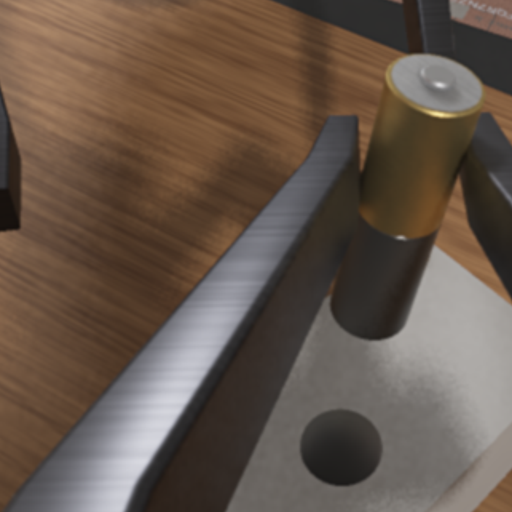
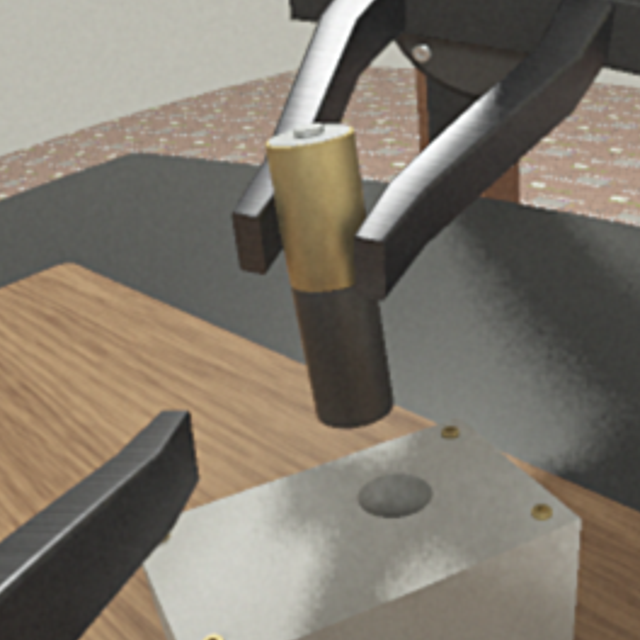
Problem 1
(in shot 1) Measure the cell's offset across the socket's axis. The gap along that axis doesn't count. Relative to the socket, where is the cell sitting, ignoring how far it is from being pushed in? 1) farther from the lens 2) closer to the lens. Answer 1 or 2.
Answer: 1
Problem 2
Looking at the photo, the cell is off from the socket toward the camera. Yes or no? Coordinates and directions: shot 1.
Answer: No
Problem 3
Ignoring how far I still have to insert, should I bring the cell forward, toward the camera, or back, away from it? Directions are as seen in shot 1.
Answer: I should bring it forward.
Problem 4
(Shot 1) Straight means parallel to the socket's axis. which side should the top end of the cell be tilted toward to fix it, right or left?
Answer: left
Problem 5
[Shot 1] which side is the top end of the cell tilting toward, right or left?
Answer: right
